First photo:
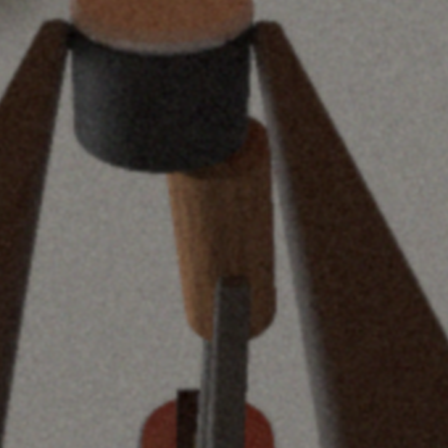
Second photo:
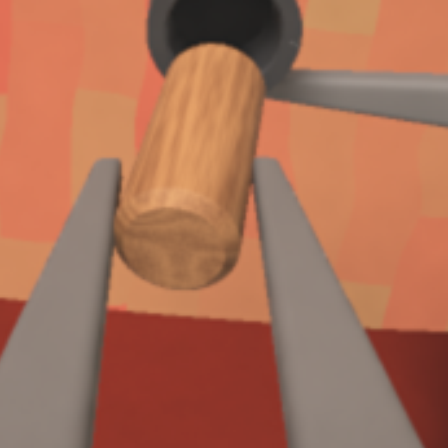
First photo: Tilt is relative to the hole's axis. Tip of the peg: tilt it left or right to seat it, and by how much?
Right by 5°
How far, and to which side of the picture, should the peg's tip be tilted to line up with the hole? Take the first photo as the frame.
5° to the right
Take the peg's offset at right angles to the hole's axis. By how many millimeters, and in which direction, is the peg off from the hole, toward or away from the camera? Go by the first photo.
1.8 mm away from the camera
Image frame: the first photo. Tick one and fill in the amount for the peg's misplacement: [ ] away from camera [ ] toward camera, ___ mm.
Away from camera, 1.8 mm
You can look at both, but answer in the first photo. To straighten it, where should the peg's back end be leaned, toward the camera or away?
It should be leaned toward the camera.
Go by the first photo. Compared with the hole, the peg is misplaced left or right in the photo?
Right
